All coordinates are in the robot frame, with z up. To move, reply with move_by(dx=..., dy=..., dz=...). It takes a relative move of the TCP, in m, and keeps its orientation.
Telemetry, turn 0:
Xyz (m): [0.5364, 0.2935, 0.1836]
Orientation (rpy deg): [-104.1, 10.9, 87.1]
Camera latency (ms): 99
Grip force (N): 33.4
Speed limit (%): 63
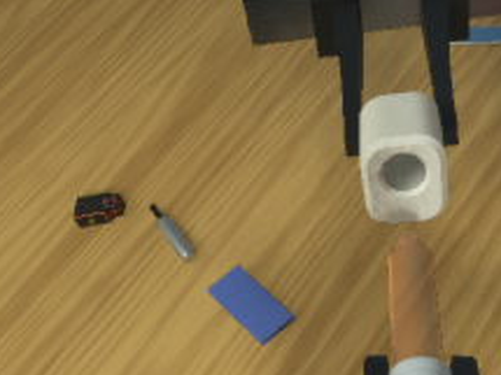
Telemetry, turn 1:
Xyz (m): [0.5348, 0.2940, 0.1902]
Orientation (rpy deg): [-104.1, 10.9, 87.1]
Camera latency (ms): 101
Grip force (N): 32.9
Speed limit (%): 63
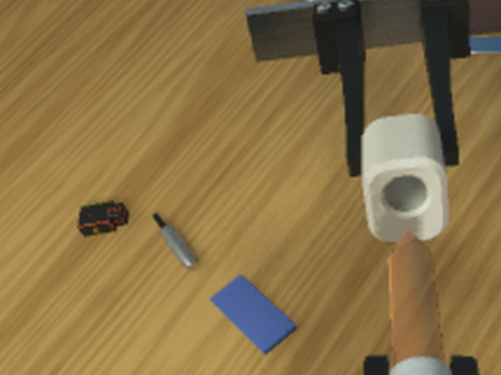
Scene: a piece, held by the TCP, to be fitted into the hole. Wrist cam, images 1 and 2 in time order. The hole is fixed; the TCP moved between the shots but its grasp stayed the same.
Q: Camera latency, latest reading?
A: 101 ms
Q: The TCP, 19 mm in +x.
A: move_by(dx=0.0190, dy=0.0000, dz=0.0000)
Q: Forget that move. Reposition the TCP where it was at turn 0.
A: move_by(dx=0.0016, dy=-0.0005, dz=-0.0066)
